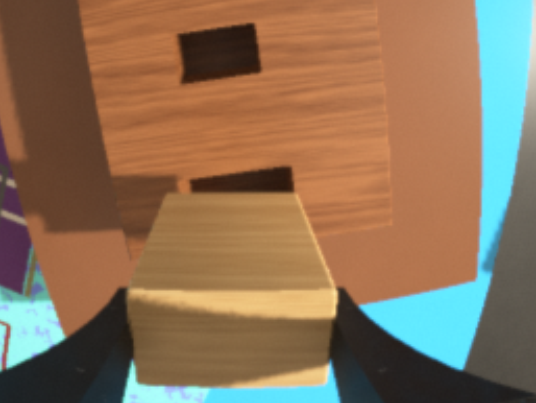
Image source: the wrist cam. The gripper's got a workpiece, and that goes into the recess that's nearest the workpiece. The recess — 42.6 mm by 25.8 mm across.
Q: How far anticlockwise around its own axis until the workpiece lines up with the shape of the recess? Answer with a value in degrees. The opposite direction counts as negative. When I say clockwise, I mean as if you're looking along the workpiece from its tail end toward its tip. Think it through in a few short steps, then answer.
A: Across its tip, its midline runs from (169, 229) to (293, 229)
Matched to the recess, that would run from (170, 237) to (293, 220)
So it's rolled about 8° clockwise
Answer: 8

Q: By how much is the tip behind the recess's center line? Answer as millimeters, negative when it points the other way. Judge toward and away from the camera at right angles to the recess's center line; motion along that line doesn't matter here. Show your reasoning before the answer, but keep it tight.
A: Tip at (231, 229), recess at (239, 205)
Gap along the axis ≈ 27.2 mm
Pushed straight in, it lands at (231, 199)
Its miss has a component of 5.9 px toward the viewer
Scale that way ≈ 2.48 px/mm
Offset = 5.9 / 2.48 = 2.4 mm
Answer: -2.4

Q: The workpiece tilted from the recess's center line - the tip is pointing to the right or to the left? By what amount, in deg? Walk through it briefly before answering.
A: Tip at (231, 229)
50 mm back along its center line: (231, 311)
If it were straight, that would be at (231, 318)
The difference has a component of 0.3 px to the right
At about 4.39 px/mm, that's 0.3 / 4.39 = 0.1 mm
Its tail end leans asin(0.1 / 50) = 0° that way
Answer: 0 degrees

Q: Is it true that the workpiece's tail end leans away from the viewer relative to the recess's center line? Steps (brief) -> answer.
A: Tip at (231, 229)
50 mm back along its center line: (231, 311)
If it were straight, that would be at (231, 318)
The difference has a component of 6.5 px toward the viewer
At about 3.55 px/mm, that's 6.5 / 3.55 = 1.8 mm
Its tail end leans asin(1.8 / 50) = 2° that way, so its tip points away from the viewer
Answer: No
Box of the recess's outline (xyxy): [177, 164, 298, 242]
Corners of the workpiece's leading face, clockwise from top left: (167, 194), (295, 194), (292, 261), (170, 261)
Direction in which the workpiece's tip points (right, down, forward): [0.00, -0.22, 0.97]
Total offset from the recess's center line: 3.7 mm
